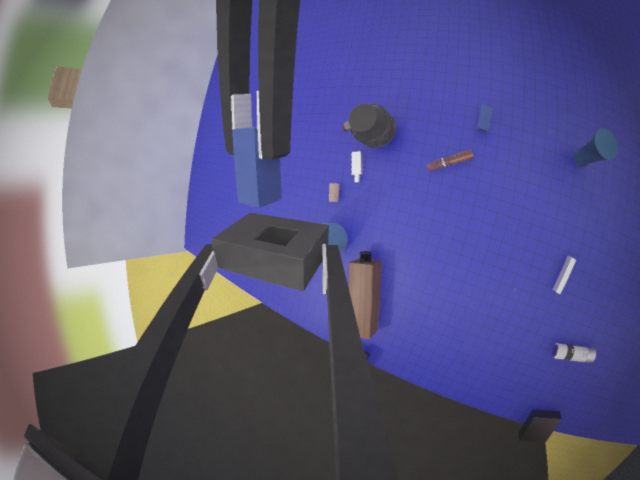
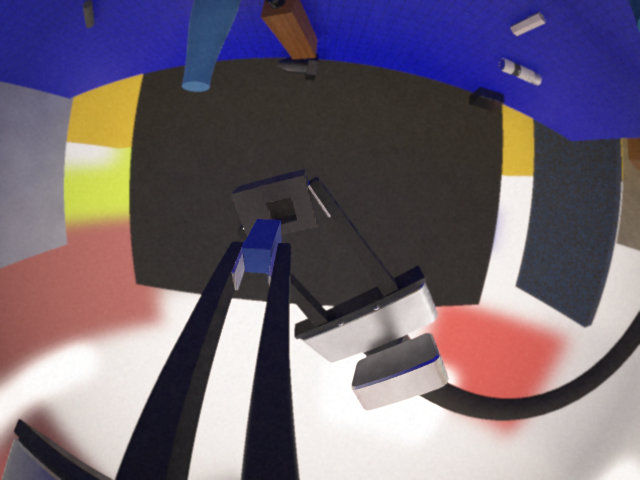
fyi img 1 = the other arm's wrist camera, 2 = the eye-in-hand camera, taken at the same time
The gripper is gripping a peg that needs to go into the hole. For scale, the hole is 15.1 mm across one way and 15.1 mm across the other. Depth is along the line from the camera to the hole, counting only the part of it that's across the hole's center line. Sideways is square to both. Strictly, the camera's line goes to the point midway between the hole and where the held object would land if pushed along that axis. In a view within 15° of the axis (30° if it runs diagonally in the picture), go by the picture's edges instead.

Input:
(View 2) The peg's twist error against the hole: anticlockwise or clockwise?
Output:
The twist error is clockwise.

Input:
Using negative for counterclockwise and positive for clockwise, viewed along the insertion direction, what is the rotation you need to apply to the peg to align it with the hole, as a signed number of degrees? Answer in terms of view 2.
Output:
-15.7°

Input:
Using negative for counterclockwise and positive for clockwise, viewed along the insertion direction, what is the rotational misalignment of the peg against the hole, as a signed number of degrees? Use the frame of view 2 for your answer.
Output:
+15.7°

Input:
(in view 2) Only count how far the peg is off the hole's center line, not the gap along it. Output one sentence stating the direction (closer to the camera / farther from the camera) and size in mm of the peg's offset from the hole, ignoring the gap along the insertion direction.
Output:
The peg is 5.7 mm farther from the camera.

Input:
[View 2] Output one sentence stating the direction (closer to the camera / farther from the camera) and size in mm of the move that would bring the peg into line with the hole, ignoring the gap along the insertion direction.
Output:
Move it 5.7 mm closer to the camera.

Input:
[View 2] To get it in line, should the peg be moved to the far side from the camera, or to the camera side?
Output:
To the camera side, 5.7 mm.

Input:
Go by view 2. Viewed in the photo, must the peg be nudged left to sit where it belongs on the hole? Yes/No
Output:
No

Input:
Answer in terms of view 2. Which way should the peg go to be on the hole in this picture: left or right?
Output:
right
